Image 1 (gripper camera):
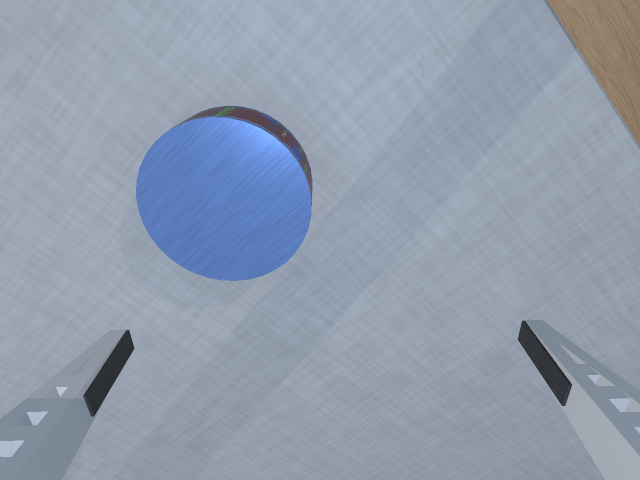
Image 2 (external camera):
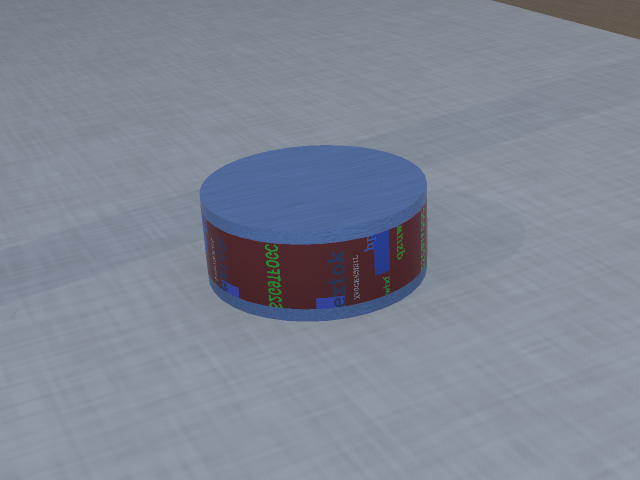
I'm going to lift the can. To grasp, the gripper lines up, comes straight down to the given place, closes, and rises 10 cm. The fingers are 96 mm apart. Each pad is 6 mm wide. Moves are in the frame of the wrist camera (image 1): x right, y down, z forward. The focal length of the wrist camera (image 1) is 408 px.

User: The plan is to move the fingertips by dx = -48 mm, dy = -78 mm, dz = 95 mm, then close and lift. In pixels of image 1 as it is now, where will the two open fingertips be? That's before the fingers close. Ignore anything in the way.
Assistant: (122, 128) and (322, 123)

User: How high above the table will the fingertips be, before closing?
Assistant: 21 mm

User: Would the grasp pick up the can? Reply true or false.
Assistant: false

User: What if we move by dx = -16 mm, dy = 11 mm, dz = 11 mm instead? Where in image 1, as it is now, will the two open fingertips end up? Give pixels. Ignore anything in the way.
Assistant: (94, 370) and (442, 362)
